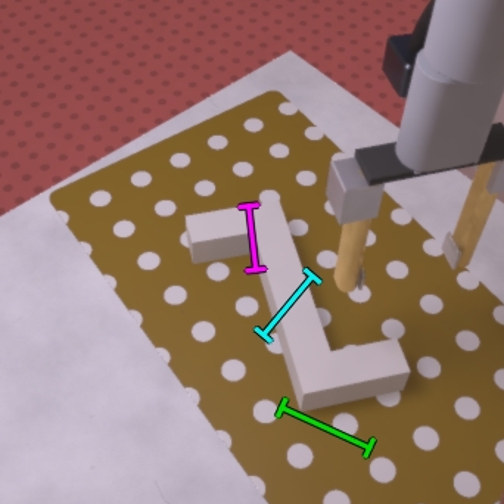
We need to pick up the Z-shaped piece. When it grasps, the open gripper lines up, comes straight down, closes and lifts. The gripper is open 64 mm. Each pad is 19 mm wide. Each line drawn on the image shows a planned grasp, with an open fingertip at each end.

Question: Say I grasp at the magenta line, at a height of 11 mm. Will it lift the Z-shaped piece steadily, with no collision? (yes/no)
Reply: no
